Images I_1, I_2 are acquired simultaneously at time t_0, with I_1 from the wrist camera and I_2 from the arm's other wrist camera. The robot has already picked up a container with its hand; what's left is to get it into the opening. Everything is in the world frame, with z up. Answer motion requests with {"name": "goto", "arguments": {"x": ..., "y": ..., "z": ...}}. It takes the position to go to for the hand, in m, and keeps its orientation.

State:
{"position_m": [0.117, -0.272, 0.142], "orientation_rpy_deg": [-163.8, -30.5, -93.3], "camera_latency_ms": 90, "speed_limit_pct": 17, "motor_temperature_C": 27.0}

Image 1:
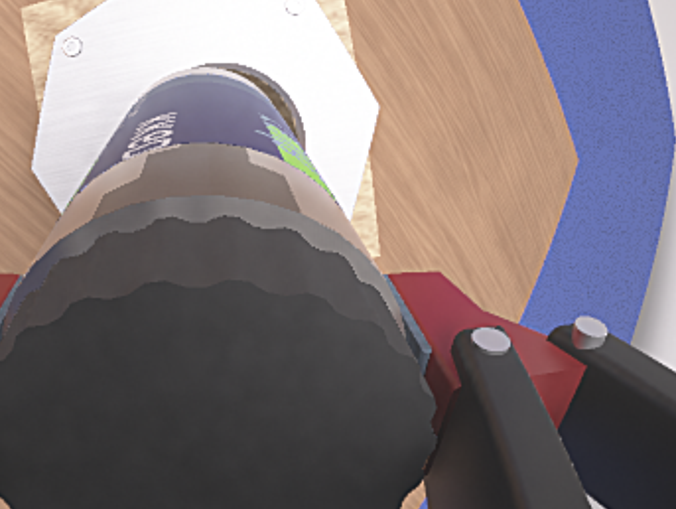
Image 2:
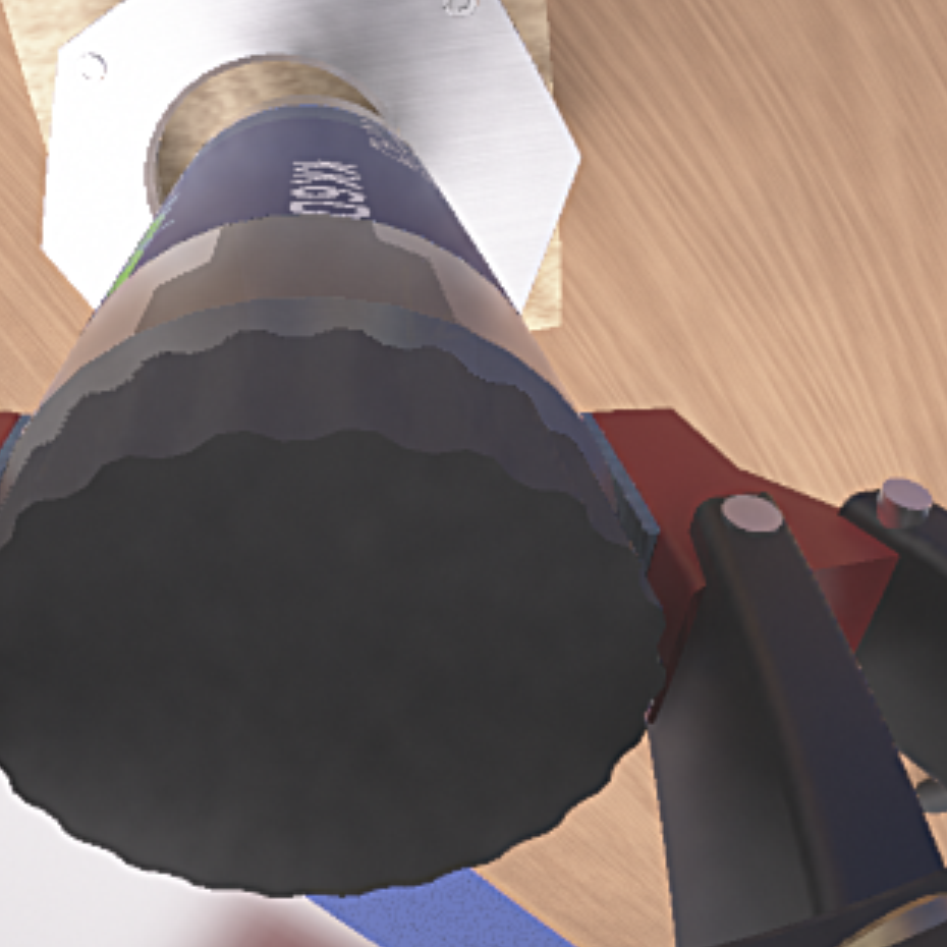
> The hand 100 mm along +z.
{"name": "goto", "arguments": {"x": 0.117, "y": -0.272, "z": 0.242}}

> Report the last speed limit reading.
17%
